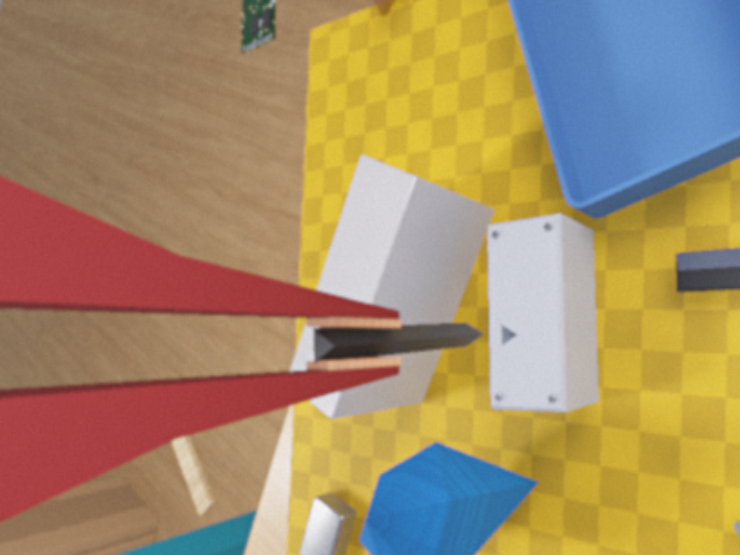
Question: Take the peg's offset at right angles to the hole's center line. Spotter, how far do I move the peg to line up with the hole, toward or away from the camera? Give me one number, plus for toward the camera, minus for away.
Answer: -6 mm
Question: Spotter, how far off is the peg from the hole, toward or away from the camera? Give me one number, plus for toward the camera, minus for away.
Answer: +6 mm
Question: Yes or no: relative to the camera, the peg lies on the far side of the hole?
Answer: No
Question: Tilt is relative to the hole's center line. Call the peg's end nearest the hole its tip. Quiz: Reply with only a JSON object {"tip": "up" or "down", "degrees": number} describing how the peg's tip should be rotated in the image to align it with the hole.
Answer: {"tip": "down", "degrees": 3}
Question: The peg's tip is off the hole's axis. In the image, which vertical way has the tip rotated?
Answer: Up
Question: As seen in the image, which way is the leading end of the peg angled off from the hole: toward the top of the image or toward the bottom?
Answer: top
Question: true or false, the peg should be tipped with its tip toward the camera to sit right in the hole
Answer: true
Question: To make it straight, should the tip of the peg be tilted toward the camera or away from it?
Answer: The tip should be tilted 2° toward the camera.
